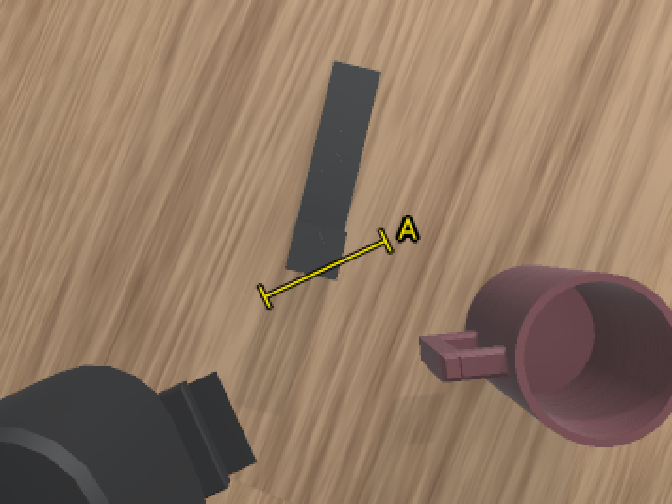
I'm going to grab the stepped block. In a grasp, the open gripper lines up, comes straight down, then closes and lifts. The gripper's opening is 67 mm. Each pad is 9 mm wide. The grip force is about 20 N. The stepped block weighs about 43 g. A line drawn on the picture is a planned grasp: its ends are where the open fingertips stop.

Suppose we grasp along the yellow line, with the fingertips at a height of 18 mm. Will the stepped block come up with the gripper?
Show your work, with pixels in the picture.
Open fingertips: (264, 296) and (385, 240)
Way in: clear.
The fingers overlap it by 22 mm from their tips.
They meet a corner or a slope.
That's too steep for friction to hold.
Answer: No
